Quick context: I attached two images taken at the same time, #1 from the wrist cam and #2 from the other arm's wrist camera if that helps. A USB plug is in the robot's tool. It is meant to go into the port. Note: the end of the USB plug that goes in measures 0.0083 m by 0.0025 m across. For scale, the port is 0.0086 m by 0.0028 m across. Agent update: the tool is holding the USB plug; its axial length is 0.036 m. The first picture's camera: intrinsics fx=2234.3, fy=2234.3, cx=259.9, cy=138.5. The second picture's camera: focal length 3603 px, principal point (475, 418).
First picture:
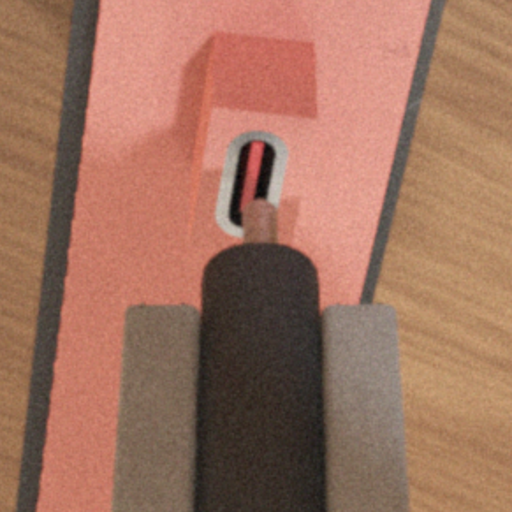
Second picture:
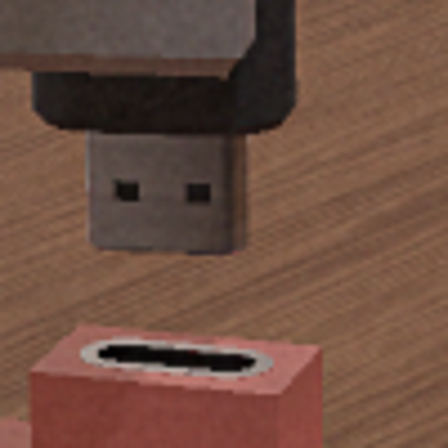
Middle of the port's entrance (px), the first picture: (251, 184)
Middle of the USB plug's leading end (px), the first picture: (260, 242)
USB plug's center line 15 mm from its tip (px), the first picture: (260, 392)
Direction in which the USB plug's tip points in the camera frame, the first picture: [0.00, -0.62, 0.78]
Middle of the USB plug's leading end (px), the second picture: (168, 247)
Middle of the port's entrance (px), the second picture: (176, 358)
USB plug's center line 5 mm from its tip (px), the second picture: (166, 152)
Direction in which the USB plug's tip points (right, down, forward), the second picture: [0.00, 0.94, 0.35]
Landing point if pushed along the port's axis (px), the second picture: (171, 362)
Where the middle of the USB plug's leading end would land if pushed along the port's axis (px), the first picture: (260, 185)
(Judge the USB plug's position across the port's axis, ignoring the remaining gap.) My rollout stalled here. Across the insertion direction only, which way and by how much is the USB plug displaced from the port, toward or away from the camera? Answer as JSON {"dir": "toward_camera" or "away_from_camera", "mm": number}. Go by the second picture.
{"dir": "toward_camera", "mm": 0.6}
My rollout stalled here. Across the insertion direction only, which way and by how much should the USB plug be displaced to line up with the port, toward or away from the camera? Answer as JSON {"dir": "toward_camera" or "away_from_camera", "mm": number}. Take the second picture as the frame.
{"dir": "away_from_camera", "mm": 0.6}
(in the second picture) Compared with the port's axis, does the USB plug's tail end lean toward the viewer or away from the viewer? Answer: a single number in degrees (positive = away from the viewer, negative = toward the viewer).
0.0
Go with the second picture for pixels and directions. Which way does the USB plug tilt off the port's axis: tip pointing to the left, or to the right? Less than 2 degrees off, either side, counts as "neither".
neither
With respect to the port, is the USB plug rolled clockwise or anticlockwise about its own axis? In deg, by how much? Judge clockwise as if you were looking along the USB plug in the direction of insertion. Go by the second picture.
8.4 degrees anticlockwise
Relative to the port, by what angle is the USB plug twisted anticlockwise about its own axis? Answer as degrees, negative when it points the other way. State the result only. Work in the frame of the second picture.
8.4
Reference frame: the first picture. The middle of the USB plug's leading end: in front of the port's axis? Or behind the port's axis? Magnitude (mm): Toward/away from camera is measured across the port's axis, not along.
0.1 mm behind
